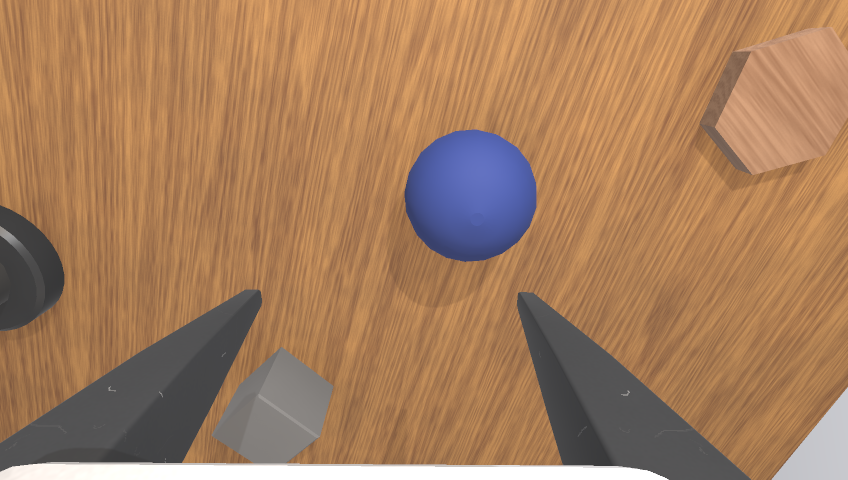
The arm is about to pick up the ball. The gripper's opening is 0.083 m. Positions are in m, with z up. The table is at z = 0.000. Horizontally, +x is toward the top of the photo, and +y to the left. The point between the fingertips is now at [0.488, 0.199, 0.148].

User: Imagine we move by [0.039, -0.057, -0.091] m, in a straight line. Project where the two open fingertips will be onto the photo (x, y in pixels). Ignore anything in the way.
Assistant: [432, 128] and [604, 130]

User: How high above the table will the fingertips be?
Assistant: 0.057 m

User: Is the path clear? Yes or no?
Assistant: Yes
